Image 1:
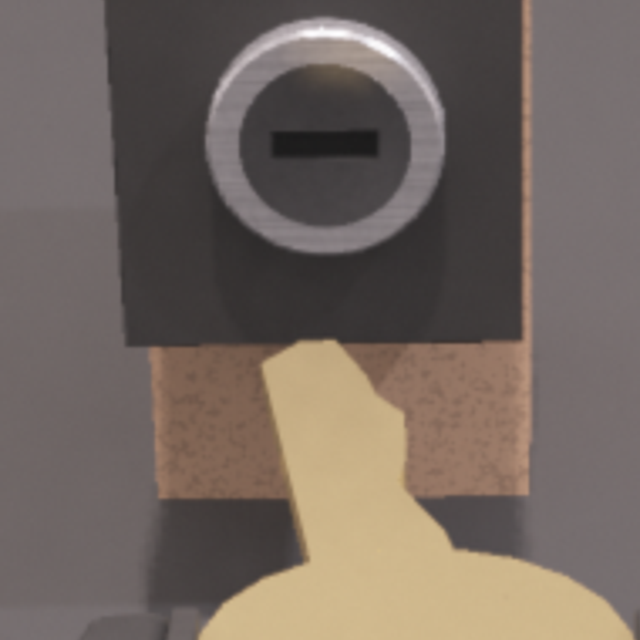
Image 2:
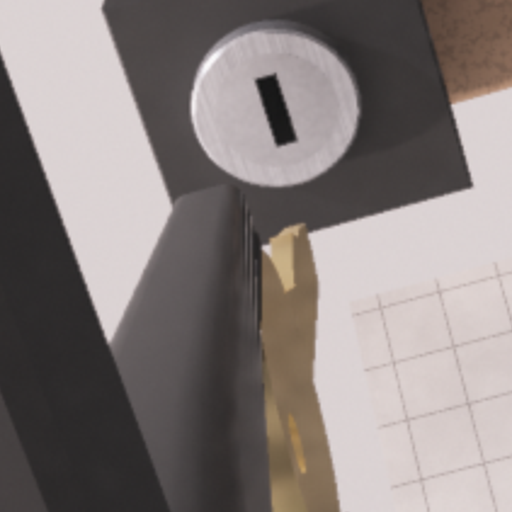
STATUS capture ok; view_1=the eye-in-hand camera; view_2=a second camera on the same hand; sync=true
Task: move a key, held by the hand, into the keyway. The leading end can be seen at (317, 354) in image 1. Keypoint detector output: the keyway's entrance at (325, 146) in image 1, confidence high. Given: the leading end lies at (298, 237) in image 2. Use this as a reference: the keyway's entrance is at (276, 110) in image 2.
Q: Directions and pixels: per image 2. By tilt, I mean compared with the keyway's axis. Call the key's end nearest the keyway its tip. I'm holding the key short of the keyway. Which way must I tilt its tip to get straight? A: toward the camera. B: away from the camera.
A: A
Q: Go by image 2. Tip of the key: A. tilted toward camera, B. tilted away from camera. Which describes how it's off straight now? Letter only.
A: B
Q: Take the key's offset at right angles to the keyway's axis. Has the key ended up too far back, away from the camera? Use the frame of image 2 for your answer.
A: No
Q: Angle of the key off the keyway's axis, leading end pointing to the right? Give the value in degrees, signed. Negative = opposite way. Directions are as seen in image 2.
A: +2
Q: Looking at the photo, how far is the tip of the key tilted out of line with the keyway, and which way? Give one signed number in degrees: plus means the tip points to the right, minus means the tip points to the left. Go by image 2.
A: 2°
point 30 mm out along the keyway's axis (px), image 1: (308, 284)
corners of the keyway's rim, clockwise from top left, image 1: (270, 131), (379, 129), (379, 161), (271, 162)
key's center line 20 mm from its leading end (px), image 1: (358, 489)
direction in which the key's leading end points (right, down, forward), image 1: [-0.16, -0.34, 0.93]
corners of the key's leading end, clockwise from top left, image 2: (285, 228), (304, 223), (311, 247), (292, 252)
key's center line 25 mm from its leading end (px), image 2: (288, 328)
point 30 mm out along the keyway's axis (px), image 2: (276, 221)
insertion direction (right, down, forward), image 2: [0.00, -0.34, 0.94]
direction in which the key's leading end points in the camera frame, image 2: [0.05, -0.19, 0.98]
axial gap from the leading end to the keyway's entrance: 36.6 mm
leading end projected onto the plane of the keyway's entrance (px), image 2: (294, 98)
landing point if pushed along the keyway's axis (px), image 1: (335, 173)
